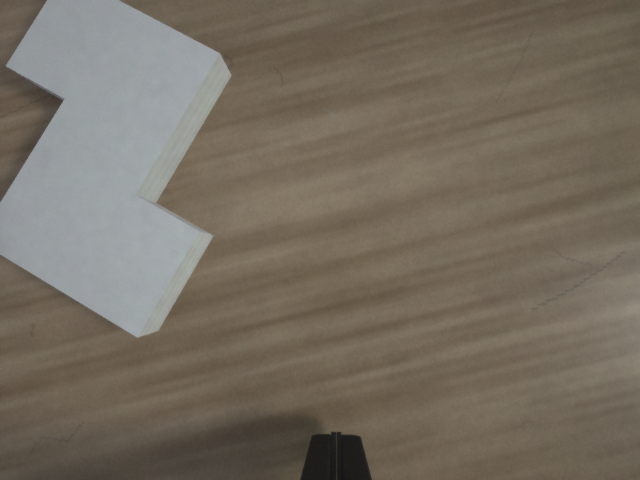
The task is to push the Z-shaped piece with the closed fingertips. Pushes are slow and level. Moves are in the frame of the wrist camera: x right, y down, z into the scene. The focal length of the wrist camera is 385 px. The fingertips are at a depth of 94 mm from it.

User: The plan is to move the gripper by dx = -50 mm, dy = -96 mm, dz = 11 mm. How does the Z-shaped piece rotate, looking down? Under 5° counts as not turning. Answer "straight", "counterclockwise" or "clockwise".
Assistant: counterclockwise

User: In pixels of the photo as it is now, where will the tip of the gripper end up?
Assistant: (149, 71)

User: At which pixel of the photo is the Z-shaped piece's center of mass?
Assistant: (112, 152)

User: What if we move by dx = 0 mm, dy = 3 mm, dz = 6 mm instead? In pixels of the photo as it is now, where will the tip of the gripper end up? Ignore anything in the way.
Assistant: (335, 445)
